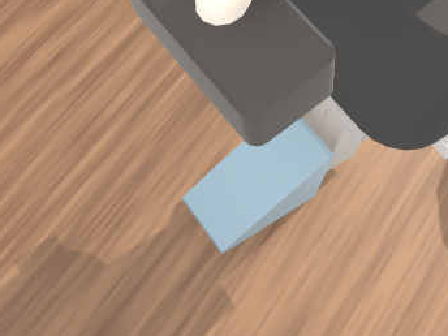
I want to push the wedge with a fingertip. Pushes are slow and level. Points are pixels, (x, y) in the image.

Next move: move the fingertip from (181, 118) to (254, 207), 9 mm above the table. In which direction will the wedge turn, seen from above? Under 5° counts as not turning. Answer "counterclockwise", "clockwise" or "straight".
counterclockwise
